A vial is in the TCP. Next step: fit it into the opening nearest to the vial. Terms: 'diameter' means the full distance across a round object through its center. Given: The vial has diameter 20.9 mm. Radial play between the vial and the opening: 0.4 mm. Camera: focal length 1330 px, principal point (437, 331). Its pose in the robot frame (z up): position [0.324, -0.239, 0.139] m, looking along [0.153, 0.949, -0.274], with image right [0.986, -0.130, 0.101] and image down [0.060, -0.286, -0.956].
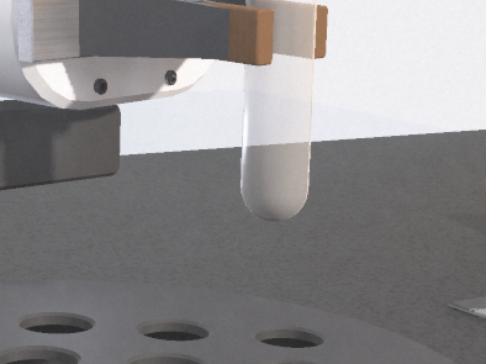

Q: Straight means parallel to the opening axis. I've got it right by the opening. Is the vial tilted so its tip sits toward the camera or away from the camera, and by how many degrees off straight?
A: Tip away from the camera, 2°
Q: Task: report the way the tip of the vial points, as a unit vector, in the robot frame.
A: [0.03, 0.04, -1.00]
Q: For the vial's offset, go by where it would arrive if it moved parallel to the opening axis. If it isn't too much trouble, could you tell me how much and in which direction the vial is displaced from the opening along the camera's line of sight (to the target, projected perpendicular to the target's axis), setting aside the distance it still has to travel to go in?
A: 5 mm away from the camera
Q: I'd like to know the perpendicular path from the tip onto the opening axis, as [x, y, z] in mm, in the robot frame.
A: [7.4, -5.6, 0.0]
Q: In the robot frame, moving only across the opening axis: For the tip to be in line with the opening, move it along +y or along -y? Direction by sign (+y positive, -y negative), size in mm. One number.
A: -6
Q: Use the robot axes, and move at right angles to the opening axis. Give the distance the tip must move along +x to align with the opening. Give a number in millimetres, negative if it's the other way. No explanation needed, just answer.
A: 7
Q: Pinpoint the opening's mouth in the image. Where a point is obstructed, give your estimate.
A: (289, 336)
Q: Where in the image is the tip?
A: (273, 219)
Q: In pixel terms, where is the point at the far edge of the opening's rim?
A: (289, 326)
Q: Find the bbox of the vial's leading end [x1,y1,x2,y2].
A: [266, 218, 280, 221]
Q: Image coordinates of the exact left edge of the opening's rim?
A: (255, 334)
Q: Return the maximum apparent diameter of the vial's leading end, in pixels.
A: 13
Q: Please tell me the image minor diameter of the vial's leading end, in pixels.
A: 3
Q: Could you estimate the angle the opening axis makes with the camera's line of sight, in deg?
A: 73
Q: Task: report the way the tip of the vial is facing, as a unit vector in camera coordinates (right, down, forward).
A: [-0.07, 0.95, 0.31]
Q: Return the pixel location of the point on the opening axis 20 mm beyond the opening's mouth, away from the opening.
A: (294, 275)
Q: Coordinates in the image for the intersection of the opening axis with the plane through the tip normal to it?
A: (297, 225)
